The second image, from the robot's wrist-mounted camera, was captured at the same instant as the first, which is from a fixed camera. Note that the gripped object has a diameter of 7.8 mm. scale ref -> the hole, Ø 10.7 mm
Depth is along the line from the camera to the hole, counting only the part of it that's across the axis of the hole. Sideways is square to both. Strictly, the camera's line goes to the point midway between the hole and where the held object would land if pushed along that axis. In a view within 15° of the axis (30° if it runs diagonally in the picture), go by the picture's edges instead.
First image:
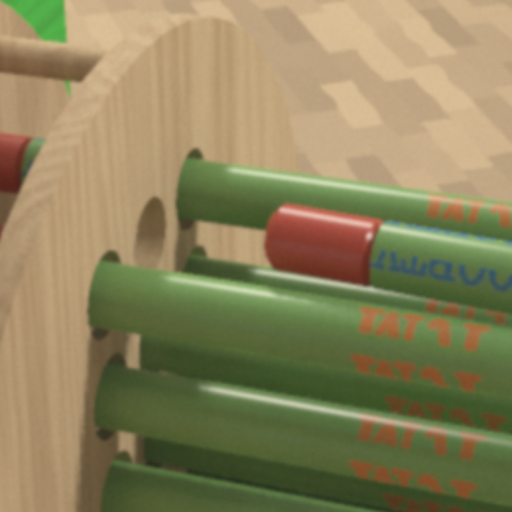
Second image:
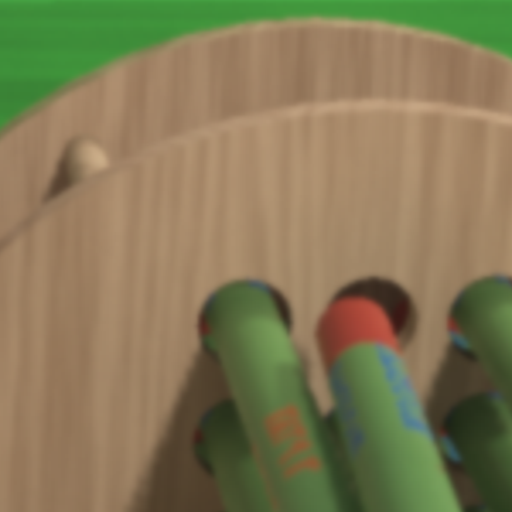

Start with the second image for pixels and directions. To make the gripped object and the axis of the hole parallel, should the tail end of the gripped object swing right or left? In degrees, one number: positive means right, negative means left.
3

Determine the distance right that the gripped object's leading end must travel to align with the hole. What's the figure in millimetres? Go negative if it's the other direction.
2.2

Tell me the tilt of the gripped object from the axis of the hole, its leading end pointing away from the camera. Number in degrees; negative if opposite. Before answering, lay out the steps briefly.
If it were straight, the gripped object would be seen about 25° from end-on
It's seen about 23° from end-on
Its tail end leans 25 - 23 = 2° closer to the camera, so its leading end points farther from the camera
So: 2

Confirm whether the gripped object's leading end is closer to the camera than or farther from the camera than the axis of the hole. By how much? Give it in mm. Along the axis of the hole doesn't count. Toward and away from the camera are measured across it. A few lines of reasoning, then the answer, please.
The second image: leading end at (351,329), hole at (370,321)
The first image: leading end at (273,236), hole at (149,239)
Let g be the gap along the axis, d the offset away from the second image's camera, and s the offset to the right in the second image
s ≈ -2.2 mm
In the second image it looks -0.2 mm out along the axis: 0.42 g + 0.91 d + 0.01 s = -0.2
In the first image it looks 14.0 mm out along the axis: 0.94 g + 0.29 d + 0.18 s = 14.0
Solving: g = 17.9 mm, d = -8.5 mm
So: closer, 8.5 mm

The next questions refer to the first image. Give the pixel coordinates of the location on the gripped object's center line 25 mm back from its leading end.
(485,273)

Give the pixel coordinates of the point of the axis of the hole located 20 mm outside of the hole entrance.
(306,263)

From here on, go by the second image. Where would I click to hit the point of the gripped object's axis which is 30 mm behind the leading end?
(391,451)

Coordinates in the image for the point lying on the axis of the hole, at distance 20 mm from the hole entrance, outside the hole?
(408,394)

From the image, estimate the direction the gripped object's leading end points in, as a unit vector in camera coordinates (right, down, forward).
[-0.02, -0.30, 0.95]

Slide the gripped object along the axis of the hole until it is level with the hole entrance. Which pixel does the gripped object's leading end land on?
(319,267)

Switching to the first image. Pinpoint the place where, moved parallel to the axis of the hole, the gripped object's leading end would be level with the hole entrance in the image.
(128,214)
